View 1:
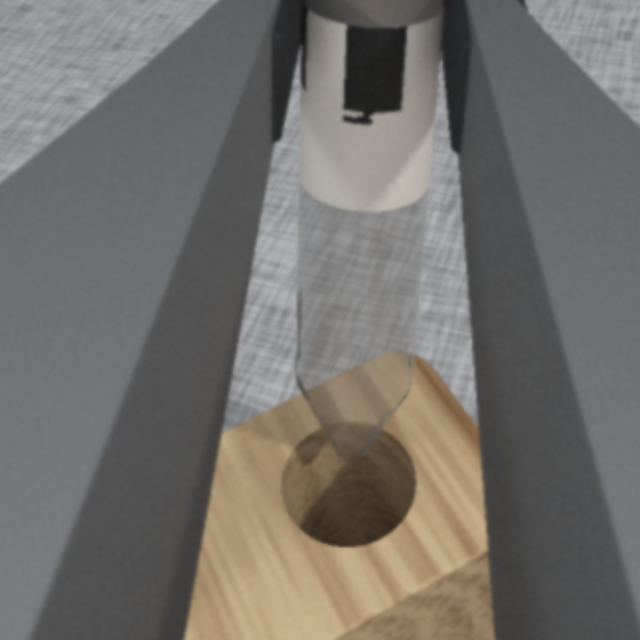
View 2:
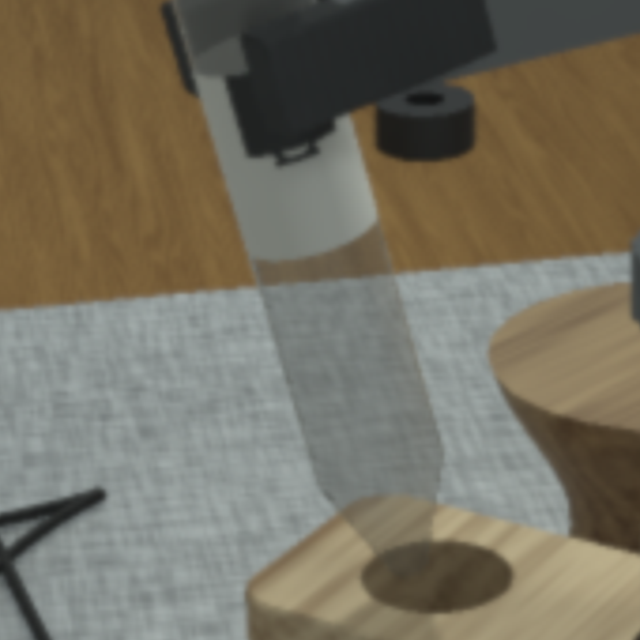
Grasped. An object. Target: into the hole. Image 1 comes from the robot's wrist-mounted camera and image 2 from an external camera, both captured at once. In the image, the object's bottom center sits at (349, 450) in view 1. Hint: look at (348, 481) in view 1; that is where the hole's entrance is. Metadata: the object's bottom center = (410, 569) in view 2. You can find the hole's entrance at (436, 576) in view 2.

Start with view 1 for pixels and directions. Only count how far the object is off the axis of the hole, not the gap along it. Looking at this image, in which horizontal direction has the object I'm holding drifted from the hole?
To the right.
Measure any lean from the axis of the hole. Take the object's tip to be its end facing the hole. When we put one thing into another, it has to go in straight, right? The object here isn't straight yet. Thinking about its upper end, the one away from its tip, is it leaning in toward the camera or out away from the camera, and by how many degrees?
Out away from the camera, 10 degrees.
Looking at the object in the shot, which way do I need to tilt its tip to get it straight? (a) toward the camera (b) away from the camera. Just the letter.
b
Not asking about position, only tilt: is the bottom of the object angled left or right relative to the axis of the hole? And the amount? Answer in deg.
left, 9 degrees
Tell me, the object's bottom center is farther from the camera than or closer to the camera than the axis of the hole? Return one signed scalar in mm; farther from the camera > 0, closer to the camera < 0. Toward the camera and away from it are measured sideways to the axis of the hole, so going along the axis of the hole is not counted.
4.5
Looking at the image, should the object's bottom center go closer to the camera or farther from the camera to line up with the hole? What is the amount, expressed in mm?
closer, 4.5 mm
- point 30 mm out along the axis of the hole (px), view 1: (331, 379)
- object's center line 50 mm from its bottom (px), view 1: (361, 222)
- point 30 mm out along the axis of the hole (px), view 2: (433, 404)
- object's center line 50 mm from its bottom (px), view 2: (327, 285)
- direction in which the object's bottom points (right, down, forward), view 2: [0.25, 0.89, 0.37]
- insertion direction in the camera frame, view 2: [0.02, 0.92, 0.40]
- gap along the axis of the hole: 2.3 mm
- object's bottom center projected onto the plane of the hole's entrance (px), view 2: (410, 582)
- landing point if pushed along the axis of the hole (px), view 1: (350, 457)
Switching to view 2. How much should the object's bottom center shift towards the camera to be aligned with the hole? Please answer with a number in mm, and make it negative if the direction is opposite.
-1.9
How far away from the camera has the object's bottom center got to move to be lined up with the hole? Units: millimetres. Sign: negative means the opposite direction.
1.9
